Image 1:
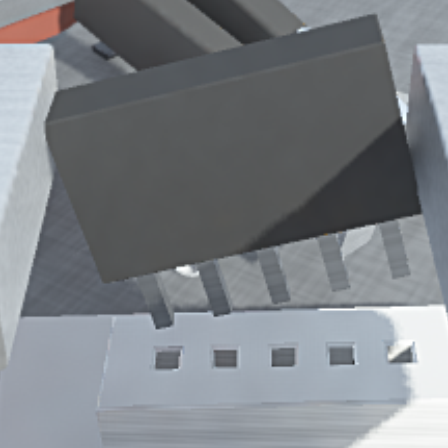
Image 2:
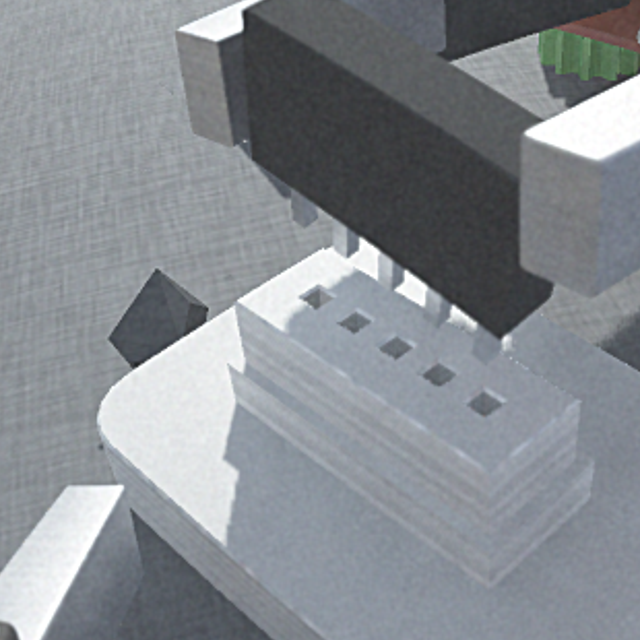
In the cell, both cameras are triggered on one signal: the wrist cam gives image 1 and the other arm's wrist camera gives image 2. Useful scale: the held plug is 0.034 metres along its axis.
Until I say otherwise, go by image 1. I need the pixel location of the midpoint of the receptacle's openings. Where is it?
[283, 354]
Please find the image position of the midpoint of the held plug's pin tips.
[281, 297]
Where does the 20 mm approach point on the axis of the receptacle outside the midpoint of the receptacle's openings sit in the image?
[277, 241]
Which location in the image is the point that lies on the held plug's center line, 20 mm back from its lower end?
[242, 169]
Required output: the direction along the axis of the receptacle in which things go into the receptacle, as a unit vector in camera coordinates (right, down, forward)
[0.06, 0.86, 0.51]
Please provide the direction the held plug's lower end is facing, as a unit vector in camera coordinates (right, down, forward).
[0.26, 0.87, 0.41]
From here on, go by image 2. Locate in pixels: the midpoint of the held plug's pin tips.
[390, 282]
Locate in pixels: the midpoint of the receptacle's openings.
[395, 345]
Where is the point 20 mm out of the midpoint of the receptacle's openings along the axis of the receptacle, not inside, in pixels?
[388, 221]
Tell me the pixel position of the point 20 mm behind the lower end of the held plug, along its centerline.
[396, 168]
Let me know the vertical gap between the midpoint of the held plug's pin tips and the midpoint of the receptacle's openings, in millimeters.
10.5
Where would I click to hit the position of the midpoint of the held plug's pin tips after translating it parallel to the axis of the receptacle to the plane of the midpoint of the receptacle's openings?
[394, 344]
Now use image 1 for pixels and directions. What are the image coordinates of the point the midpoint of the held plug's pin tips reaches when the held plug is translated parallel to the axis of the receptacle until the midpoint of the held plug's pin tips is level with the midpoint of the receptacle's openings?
[284, 354]
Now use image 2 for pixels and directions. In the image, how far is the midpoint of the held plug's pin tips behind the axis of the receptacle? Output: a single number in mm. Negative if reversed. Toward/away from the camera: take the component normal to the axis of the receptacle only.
0.1
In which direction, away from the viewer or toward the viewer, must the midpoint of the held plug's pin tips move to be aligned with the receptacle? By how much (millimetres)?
0.1 mm toward
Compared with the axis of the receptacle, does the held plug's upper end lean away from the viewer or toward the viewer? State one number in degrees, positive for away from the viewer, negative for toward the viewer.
-12
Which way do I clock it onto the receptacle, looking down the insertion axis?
Clockwise
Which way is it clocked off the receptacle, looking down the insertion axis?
Counterclockwise
